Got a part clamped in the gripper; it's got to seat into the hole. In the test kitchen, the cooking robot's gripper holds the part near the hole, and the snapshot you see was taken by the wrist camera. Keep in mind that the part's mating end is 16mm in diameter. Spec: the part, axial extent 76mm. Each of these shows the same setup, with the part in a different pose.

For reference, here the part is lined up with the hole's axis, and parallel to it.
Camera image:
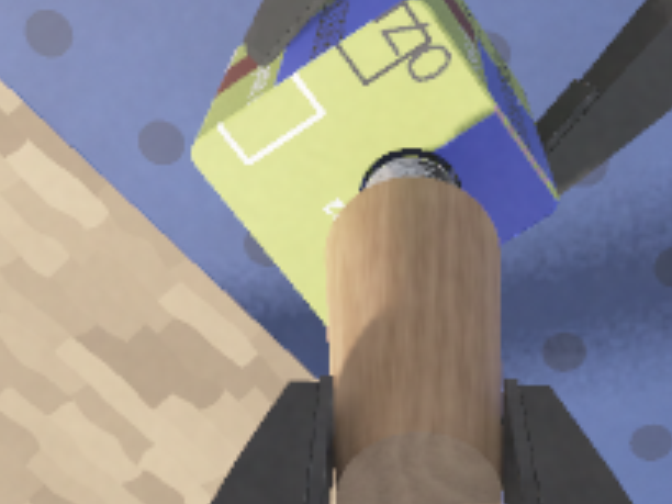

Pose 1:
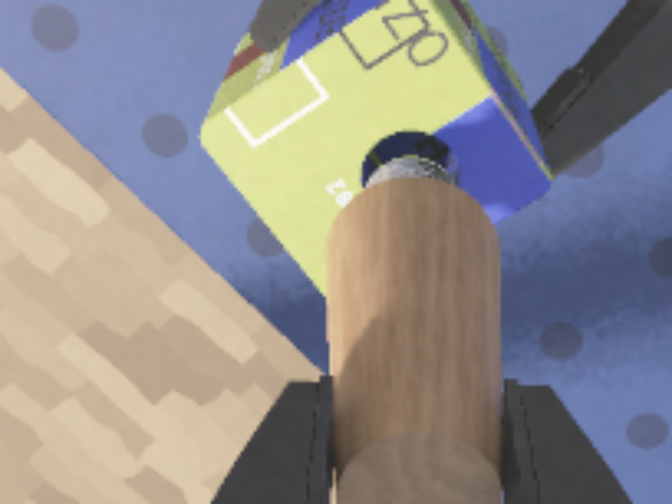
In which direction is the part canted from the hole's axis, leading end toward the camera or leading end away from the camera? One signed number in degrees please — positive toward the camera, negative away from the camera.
0

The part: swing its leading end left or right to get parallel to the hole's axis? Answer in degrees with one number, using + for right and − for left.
0
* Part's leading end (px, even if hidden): (410, 200)
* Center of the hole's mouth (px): (410, 177)
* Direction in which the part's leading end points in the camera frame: [0.00, -0.41, 0.91]

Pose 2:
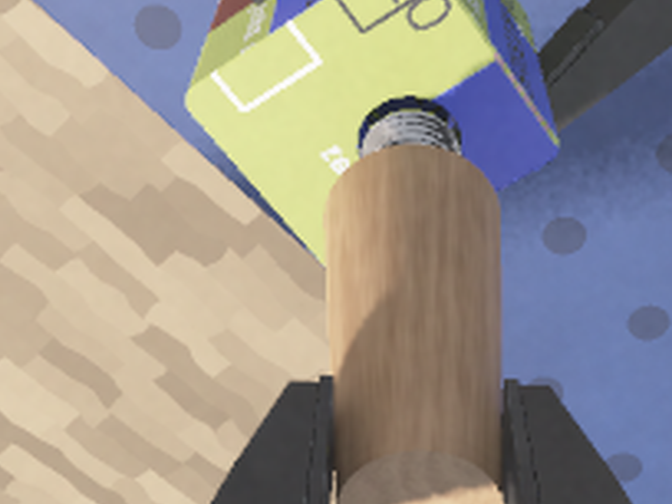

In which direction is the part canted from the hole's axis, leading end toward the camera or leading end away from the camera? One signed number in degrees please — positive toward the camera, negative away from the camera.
0

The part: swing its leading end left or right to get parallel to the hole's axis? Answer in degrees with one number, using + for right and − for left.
0

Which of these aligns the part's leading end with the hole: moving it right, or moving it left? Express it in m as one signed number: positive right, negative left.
-0.0002
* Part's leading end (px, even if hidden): (410, 152)
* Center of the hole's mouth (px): (409, 143)
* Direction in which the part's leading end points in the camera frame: [0.00, -0.52, 0.85]

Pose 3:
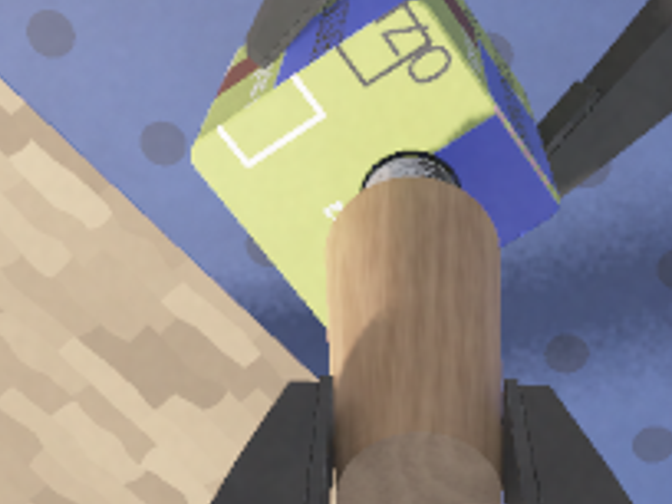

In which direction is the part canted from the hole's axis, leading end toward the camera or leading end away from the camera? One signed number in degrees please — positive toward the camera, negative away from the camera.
0

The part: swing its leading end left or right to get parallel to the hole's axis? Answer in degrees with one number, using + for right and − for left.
0

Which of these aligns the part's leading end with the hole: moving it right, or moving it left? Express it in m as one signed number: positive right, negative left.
0.0000
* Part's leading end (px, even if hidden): (410, 200)
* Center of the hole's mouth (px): (411, 198)
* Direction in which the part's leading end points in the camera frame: [0.00, -0.41, 0.91]

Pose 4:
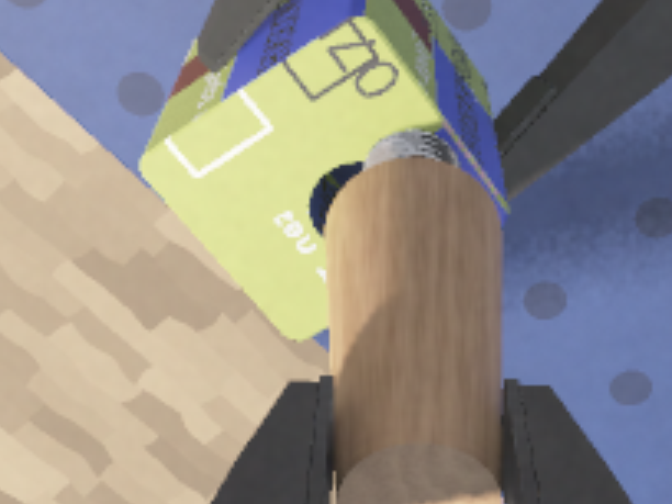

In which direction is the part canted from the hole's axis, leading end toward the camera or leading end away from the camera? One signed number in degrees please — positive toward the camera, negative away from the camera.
0

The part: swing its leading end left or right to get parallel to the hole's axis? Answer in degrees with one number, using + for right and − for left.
0

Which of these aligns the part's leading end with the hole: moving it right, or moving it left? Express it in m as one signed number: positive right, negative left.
-0.0080
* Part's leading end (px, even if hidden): (411, 172)
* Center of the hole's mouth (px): (360, 208)
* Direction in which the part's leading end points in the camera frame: [0.00, -0.48, 0.88]

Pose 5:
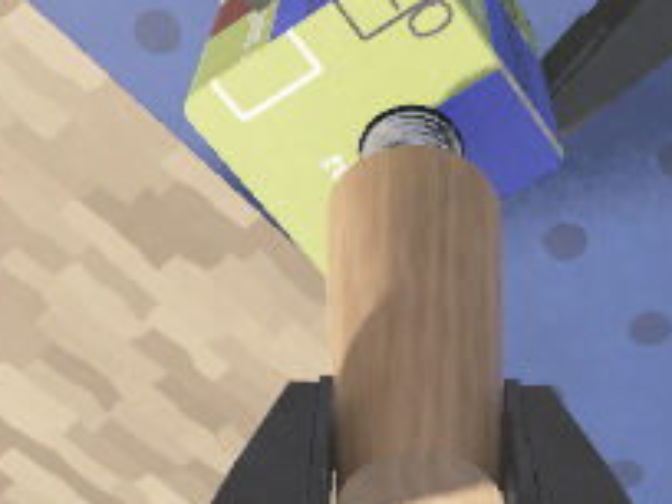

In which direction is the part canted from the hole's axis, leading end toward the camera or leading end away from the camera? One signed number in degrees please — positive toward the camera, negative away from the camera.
0

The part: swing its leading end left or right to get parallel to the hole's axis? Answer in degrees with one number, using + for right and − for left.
0

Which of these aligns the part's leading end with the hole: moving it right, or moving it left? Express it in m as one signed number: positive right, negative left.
0.0000
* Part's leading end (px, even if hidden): (411, 153)
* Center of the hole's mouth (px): (411, 152)
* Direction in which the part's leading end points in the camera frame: [0.00, -0.52, 0.85]

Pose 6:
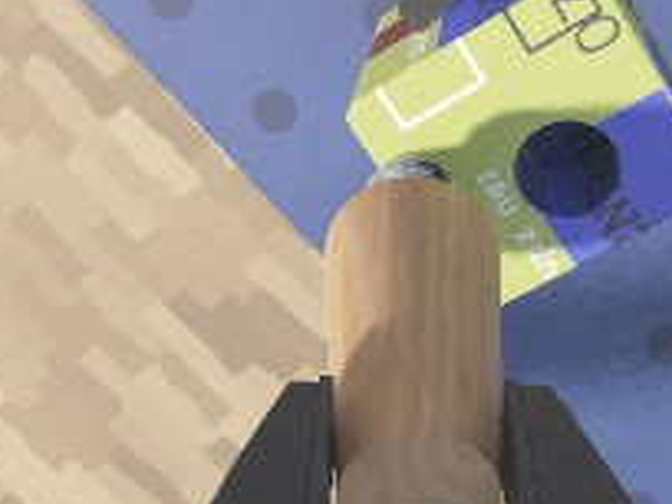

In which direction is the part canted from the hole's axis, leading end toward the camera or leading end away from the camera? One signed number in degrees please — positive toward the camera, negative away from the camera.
-1

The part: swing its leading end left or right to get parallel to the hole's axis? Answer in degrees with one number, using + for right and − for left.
5

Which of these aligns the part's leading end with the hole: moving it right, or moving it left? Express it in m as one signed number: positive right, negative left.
0.0246
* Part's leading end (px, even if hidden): (410, 200)
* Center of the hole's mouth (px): (567, 170)
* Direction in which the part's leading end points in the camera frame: [0.00, -0.41, 0.91]

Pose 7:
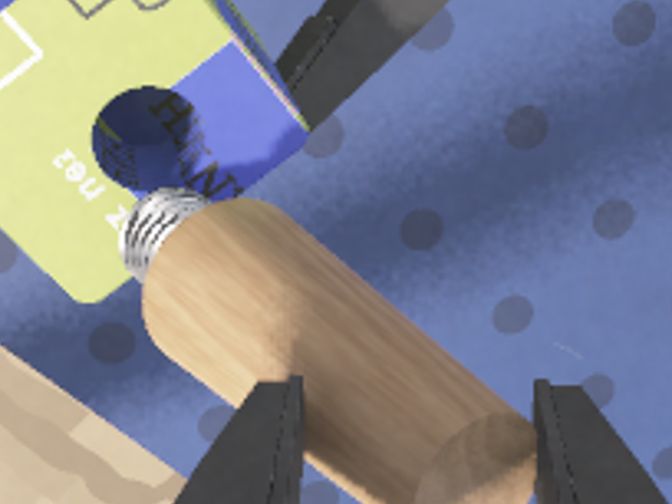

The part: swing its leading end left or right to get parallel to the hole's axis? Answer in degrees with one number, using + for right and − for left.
21

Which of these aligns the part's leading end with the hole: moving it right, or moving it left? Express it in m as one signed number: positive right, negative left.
0.0000
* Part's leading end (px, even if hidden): (165, 233)
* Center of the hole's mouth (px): (149, 140)
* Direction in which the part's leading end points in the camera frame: [-0.57, -0.33, 0.75]
